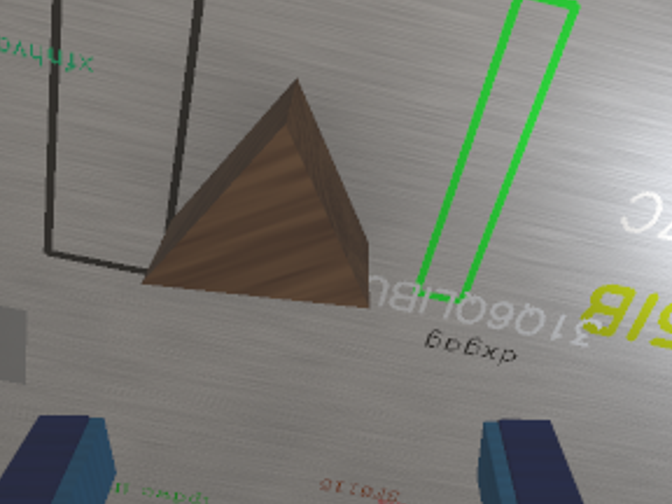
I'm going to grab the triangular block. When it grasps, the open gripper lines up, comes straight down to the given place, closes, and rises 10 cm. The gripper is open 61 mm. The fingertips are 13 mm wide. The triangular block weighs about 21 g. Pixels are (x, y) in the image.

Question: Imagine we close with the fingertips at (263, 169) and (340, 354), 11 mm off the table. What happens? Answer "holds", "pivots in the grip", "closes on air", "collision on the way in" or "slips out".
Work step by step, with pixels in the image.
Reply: Way in: a finger hits the triangular block at (223, 206).
Answer: collision on the way in
